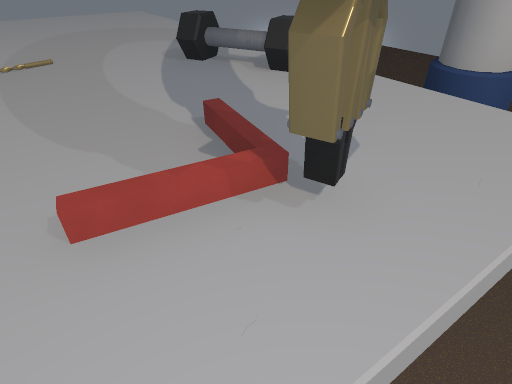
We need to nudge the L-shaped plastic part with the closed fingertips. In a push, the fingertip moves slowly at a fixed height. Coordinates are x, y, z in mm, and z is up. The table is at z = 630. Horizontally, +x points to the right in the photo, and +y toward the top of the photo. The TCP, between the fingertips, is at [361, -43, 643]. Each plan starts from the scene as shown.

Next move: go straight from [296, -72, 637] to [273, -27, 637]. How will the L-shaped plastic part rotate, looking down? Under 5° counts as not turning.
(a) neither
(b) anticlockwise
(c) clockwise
c

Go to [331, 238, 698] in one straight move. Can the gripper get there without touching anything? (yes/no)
yes

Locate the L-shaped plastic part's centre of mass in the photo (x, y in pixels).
[211, 158]

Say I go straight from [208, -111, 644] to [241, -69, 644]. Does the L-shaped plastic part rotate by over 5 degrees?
No.

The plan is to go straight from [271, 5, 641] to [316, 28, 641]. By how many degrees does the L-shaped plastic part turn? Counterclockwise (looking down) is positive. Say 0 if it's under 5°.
-13

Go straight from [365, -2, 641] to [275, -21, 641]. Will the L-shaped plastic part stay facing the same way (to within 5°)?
Yes
